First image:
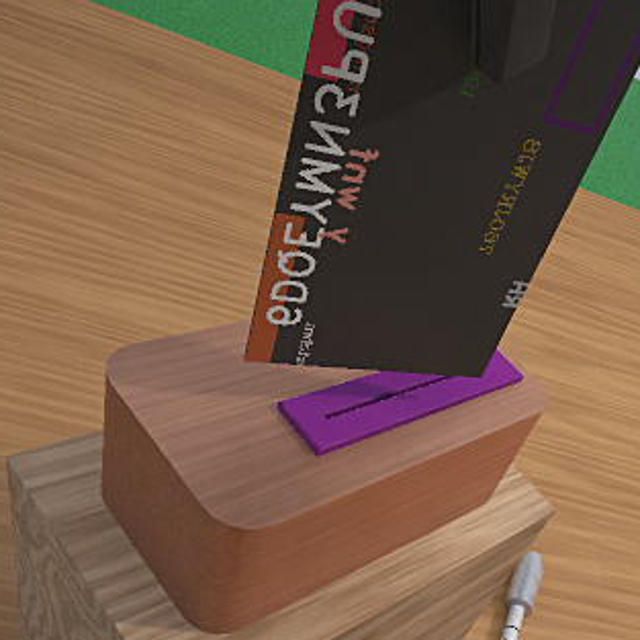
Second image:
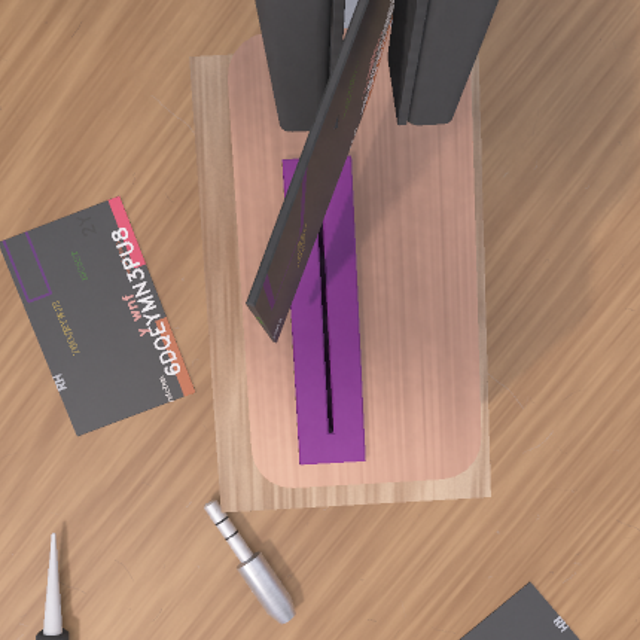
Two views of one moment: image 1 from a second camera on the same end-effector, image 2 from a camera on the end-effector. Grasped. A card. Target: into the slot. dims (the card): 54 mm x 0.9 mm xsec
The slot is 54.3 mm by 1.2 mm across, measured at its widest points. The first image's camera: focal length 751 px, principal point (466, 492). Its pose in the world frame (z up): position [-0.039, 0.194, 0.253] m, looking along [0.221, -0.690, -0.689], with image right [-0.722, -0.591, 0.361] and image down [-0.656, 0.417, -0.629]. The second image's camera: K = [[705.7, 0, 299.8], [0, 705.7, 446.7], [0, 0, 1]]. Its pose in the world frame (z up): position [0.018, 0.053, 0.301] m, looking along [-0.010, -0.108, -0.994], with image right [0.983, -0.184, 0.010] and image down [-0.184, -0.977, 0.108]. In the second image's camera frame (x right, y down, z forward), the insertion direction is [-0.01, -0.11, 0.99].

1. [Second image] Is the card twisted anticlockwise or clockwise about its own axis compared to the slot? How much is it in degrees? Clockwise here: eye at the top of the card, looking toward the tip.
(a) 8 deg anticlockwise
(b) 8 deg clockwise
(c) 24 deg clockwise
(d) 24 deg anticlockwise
c
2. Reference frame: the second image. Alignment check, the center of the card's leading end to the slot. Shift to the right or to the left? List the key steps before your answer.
Tip at (321, 220), slot at (325, 313)
Gap along the axis ≈ 11.4 mm
Pushed straight in, it lands at (319, 230)
Its miss has a component of 6.3 px to the left
Scale that way ≈ 4.44 px/mm
Offset = 6.3 / 4.44 = 1.4 mm
=> right
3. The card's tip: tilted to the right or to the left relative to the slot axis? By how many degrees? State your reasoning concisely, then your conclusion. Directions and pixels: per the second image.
Tip at (321, 220)
50 mm back along its center line: (335, 142)
If it were straight, that would be at (335, 142)
The difference has a component of 0.0 px to the right
At about 7.28 px/mm, that's 0.0 / 7.28 = 0.0 mm
Its top leans asin(0.0 / 50) = 0° that way
=> 0 deg
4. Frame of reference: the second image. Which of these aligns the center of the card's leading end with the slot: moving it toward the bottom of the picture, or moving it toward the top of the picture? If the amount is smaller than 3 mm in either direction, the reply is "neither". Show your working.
Tip at (321, 220), slot at (325, 313)
Gap along the axis ≈ 11.4 mm
Pushed straight in, it lands at (319, 230)
Its miss has a component of 82.9 px toward the top of the picture
Scale that way ≈ 4.53 px/mm
Offset = 82.9 / 4.53 = 18.3 mm
=> down
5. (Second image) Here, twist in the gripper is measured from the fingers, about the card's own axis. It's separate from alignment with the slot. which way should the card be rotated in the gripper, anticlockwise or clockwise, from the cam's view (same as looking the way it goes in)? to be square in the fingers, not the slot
anticlockwise
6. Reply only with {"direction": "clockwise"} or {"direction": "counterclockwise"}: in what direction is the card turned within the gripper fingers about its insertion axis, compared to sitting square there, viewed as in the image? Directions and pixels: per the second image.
{"direction": "clockwise"}
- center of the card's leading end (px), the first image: (371, 369)
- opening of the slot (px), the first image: (415, 386)
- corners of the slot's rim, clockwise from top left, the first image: (327, 413), (484, 361), (487, 364), (331, 416)
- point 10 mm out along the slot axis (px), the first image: (428, 355)
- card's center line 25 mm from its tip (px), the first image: (406, 273)
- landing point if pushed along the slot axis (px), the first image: (357, 407)
